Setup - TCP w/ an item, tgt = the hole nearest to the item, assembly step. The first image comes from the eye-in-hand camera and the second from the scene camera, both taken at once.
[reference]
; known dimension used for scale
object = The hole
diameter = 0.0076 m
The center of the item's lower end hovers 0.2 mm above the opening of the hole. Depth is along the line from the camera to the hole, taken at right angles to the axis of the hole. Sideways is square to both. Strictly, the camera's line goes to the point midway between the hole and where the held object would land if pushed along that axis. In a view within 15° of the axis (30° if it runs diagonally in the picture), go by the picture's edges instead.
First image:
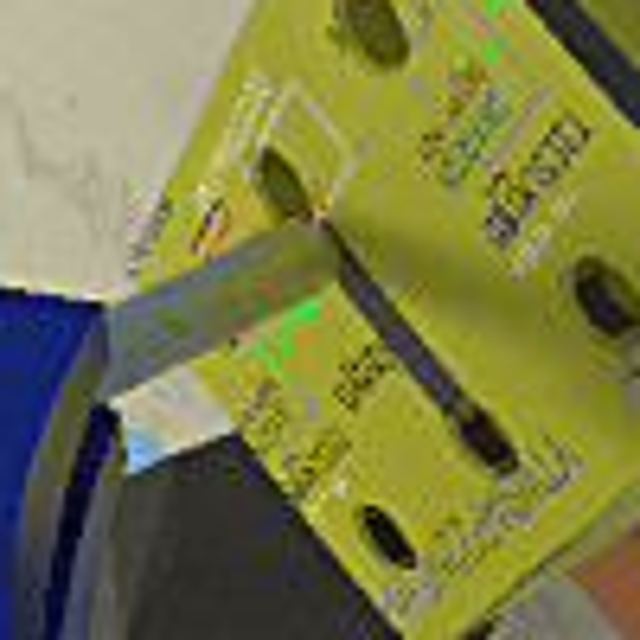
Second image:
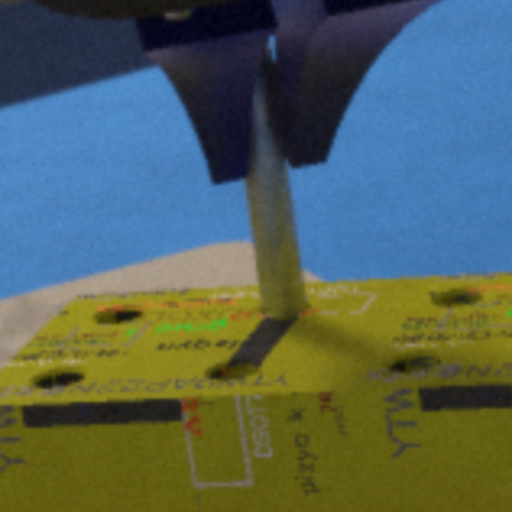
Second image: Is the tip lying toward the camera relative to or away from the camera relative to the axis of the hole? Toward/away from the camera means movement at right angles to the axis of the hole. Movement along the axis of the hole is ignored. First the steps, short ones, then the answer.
The second image: tip at [286, 319], hole at [287, 305]
The first image: tip at [329, 241], hole at [279, 189]
Let g be the gap along the axis, d the offset away from the second image's camera, and s the offset to the right in the second image
s ≈ -0.4 mm
In the second image it looks -1.9 mm out along the axis: 0.95 g + 0.3 d = -1.9
In the first image it looks 5.9 mm across the axis (down is positive): -0.8 d - 0.6 s = 5.9
Solving: g = 0.2 mm, d = -7.1 mm
So: toward
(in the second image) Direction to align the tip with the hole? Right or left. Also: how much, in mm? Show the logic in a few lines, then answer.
Tip at [286, 319], hole at [287, 305]
Gap along the axis ≈ 0.2 mm
Pushed straight in, it lands at [286, 320]
Its miss has a component of 2.8 px left
Scale that way ≈ 6.49 px/mm
Offset = 2.8 / 6.49 = 0.4 mm
So: right, 0.4 mm
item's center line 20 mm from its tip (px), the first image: [136, 339]
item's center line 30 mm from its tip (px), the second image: [260, 133]
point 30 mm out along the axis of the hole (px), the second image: [258, 119]
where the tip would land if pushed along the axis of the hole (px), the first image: [331, 240]
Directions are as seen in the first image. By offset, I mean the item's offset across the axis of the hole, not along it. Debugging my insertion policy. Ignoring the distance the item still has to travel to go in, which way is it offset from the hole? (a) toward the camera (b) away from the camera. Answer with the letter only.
a
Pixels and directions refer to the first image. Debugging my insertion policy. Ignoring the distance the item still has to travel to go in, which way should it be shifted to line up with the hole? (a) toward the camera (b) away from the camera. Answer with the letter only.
b
